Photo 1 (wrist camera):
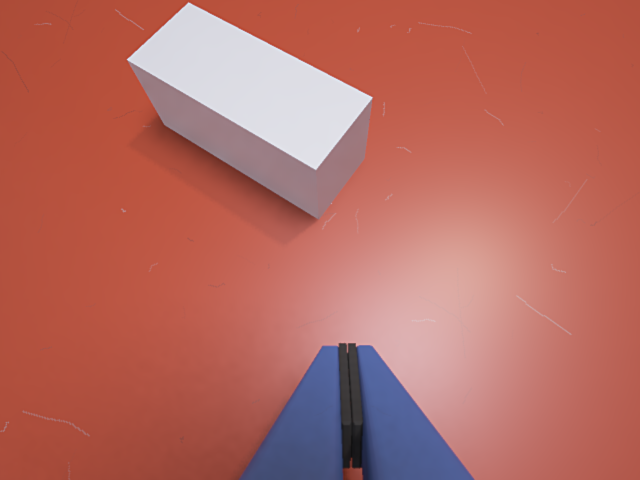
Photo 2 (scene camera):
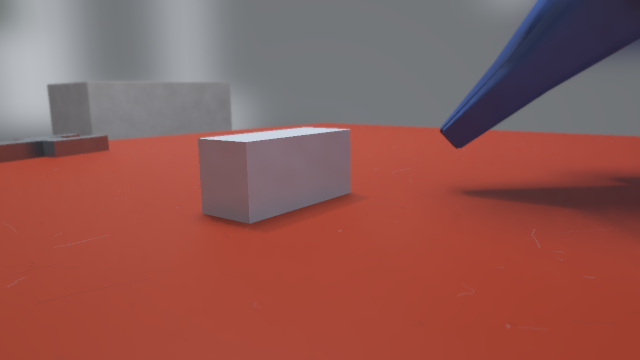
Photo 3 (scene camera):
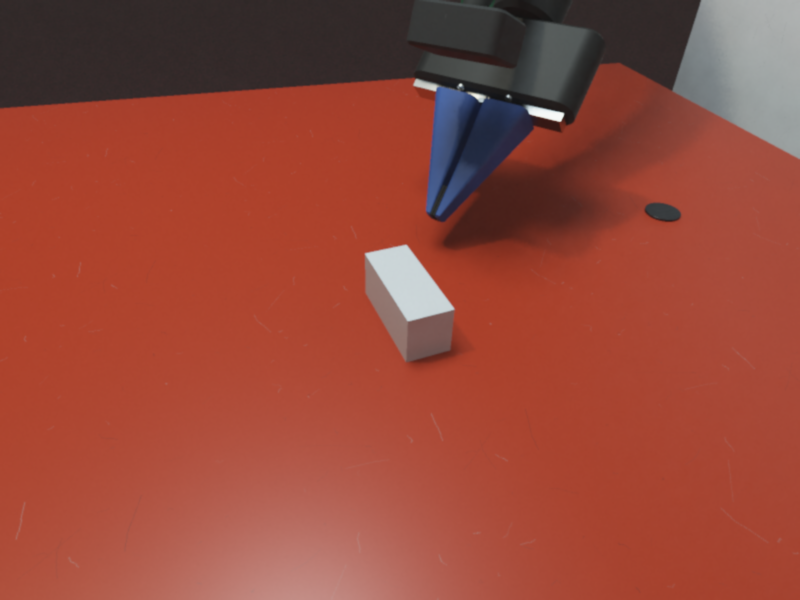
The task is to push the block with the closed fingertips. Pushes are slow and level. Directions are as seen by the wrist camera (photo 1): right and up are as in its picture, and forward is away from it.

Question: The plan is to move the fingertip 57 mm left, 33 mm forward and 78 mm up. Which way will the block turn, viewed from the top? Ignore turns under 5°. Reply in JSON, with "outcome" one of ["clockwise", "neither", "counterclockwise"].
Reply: {"outcome": "clockwise"}

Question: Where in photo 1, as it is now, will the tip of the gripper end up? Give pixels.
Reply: [145, 64]

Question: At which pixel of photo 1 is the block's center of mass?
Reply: [254, 113]

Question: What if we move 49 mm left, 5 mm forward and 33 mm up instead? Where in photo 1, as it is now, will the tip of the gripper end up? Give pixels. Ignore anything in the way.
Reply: [128, 211]

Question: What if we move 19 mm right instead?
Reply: [434, 362]
